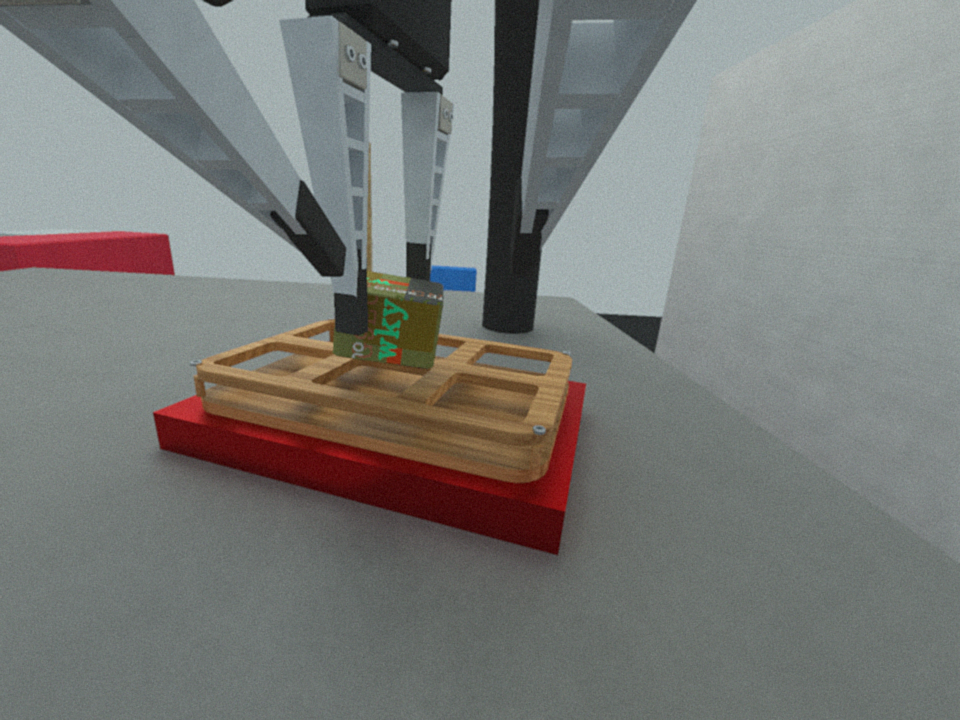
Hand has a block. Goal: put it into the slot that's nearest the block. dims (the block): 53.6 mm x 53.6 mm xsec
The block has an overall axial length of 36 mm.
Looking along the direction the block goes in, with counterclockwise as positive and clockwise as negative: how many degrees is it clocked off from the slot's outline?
22°
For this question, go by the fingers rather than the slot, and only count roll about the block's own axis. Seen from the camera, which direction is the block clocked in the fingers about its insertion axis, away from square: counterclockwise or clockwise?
counterclockwise
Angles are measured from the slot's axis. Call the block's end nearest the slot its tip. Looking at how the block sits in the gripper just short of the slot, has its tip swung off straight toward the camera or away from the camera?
Its tip has swung 4° away from the camera.
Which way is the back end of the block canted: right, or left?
It's canted right.
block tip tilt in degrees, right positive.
-6
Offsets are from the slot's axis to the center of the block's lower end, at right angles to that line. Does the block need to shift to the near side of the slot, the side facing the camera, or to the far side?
far
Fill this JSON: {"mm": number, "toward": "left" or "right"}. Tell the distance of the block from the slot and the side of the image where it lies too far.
{"mm": 8.2, "toward": "right"}
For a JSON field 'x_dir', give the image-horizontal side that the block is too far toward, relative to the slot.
right
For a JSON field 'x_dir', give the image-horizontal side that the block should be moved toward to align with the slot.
left
